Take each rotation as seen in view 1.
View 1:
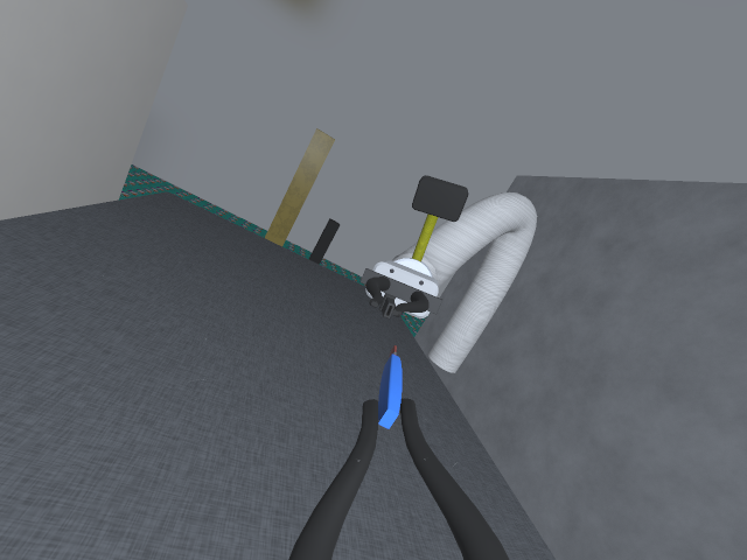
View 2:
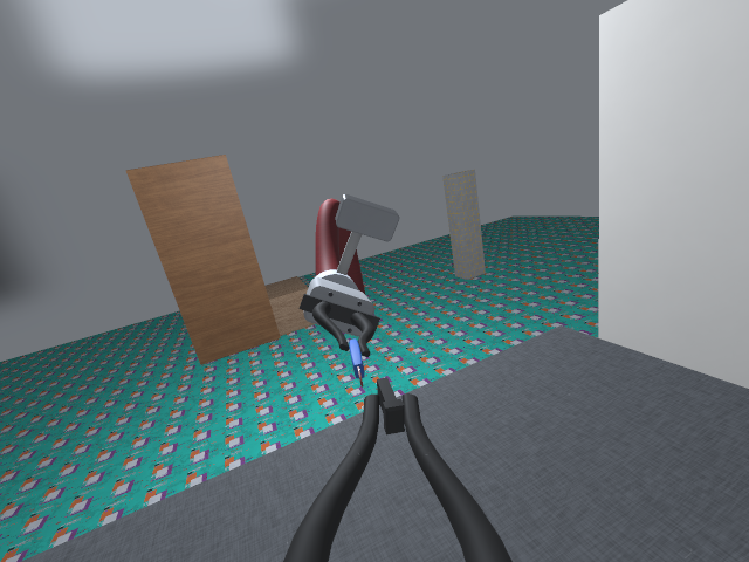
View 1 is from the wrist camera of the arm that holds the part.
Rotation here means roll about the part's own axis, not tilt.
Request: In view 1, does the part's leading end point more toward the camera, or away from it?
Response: Away

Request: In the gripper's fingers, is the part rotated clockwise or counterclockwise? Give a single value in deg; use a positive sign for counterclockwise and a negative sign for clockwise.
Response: -30
